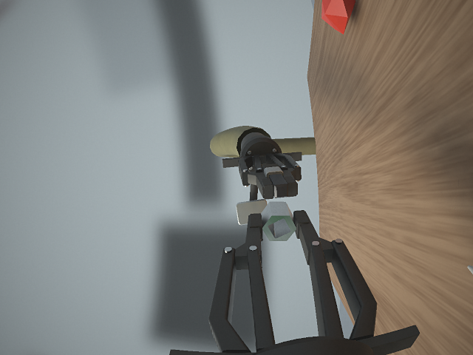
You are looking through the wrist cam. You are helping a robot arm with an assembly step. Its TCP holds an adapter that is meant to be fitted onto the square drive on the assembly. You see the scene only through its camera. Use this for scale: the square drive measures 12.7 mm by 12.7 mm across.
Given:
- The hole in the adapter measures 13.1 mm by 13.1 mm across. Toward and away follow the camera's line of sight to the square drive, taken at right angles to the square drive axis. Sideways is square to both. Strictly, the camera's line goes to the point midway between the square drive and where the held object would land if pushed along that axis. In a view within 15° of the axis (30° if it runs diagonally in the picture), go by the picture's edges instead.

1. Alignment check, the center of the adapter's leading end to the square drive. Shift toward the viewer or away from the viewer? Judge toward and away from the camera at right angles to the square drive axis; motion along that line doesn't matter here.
Toward
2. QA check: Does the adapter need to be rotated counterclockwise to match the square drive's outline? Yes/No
No
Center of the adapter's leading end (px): [276, 213]
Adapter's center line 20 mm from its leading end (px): [279, 227]
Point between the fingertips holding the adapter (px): [277, 219]
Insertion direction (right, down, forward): [-0.02, -0.30, 0.95]
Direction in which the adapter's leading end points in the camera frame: [0.06, -0.36, 0.93]
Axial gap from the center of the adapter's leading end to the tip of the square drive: 25.4 mm
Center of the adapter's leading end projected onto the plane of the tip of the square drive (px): [271, 201]
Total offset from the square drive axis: 12.6 mm
